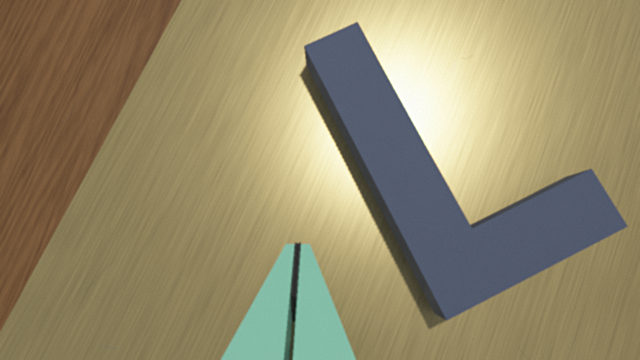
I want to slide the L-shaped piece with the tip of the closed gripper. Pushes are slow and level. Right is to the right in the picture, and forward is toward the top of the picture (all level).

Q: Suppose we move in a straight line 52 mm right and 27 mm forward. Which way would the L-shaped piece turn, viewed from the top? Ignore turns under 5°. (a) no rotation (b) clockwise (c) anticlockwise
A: a
